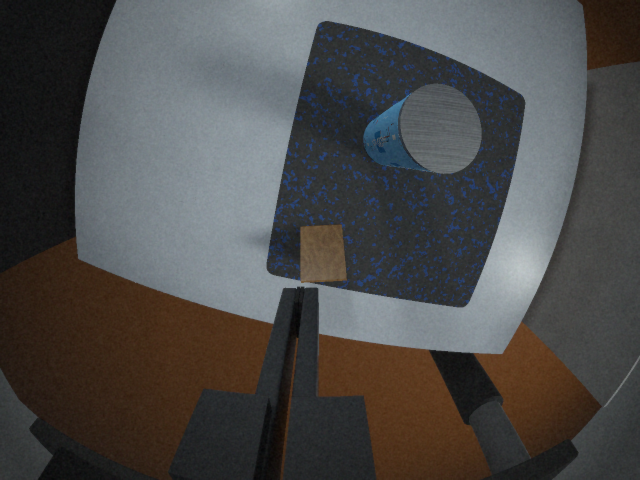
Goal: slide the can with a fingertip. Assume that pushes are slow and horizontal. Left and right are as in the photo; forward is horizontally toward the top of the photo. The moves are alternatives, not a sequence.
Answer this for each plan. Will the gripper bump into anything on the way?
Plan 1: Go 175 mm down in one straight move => Yes
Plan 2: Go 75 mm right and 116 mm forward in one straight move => No
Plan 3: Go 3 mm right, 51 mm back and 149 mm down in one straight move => Yes
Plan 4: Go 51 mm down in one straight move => No
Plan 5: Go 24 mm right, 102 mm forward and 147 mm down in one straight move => Yes
